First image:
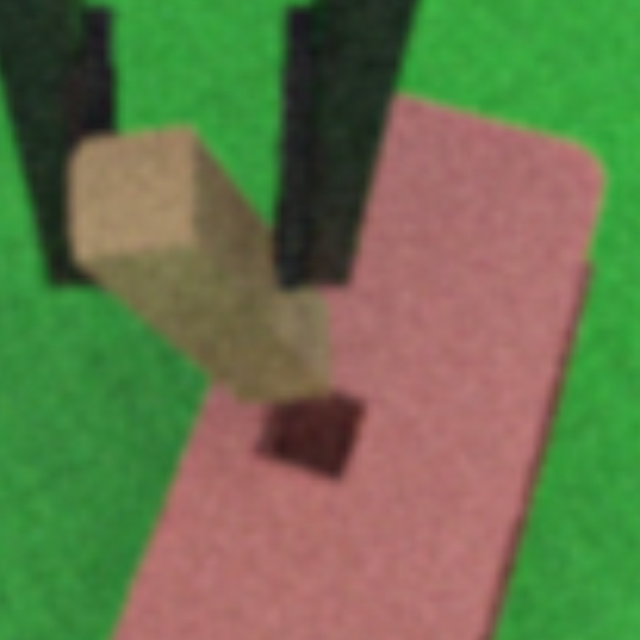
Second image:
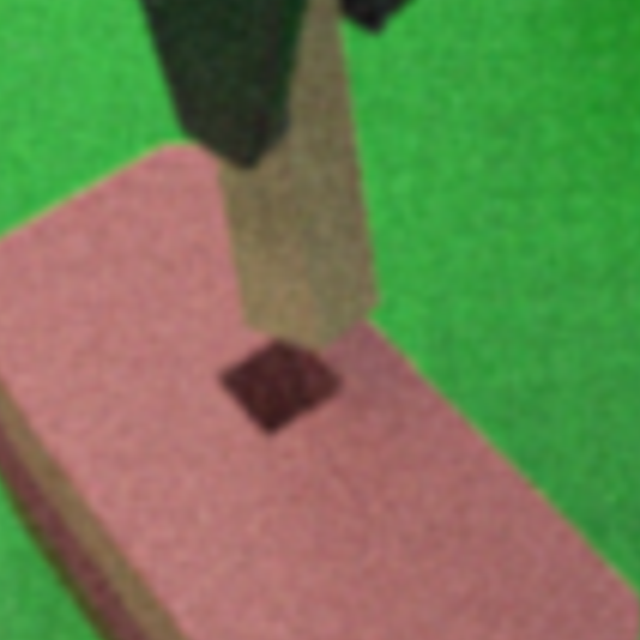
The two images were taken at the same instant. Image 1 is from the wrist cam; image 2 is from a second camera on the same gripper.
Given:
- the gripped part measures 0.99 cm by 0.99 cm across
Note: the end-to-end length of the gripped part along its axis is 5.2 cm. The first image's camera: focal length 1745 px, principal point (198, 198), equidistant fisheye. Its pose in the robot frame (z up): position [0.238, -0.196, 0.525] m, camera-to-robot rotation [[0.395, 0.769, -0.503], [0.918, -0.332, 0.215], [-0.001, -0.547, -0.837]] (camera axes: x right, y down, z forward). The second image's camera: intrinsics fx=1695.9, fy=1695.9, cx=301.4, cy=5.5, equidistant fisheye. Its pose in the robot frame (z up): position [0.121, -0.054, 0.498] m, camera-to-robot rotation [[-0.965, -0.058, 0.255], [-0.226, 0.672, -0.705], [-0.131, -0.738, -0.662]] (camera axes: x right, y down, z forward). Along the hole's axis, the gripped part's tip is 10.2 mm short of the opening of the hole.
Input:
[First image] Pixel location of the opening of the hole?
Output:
(310, 426)

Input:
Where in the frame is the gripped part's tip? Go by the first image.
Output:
(285, 354)

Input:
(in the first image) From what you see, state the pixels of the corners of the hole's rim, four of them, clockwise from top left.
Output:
(280, 374), (368, 400), (341, 480), (251, 453)

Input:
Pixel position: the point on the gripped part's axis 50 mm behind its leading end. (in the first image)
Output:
(141, 202)

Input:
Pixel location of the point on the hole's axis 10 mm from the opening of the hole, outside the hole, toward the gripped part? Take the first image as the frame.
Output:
(316, 385)

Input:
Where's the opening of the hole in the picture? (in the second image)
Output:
(280, 380)

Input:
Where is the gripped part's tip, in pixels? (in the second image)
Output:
(312, 315)

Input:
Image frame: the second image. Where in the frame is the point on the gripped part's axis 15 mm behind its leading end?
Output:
(292, 186)

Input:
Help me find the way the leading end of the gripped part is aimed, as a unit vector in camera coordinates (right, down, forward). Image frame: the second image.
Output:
[0.14, 0.92, 0.36]

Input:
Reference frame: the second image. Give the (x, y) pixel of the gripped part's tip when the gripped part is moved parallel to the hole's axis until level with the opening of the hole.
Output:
(325, 373)

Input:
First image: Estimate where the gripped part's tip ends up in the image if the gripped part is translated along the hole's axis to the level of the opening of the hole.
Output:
(281, 398)

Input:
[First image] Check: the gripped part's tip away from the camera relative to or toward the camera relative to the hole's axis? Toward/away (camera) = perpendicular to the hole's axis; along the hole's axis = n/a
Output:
Away

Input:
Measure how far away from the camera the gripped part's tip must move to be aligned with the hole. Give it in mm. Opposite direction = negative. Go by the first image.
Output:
-3.2

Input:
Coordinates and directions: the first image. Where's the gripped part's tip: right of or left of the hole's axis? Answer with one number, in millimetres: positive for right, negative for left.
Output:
-3.5

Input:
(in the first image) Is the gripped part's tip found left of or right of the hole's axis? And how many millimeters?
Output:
Left, 3.5 mm

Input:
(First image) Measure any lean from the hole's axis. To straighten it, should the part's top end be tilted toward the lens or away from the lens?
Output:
Away from the lens, 15.2 degrees.

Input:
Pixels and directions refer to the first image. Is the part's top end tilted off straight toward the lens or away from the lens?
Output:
Toward the lens, 15.2 degrees.

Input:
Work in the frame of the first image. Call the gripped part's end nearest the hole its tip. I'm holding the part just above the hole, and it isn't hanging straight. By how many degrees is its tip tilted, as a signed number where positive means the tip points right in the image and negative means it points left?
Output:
14.1°

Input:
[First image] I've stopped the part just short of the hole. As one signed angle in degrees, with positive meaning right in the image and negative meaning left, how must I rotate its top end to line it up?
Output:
14.1°

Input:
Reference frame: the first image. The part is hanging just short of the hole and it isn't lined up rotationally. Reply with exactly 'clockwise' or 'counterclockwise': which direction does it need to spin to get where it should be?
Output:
clockwise

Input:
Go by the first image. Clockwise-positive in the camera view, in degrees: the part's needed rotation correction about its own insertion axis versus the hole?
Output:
19.1°
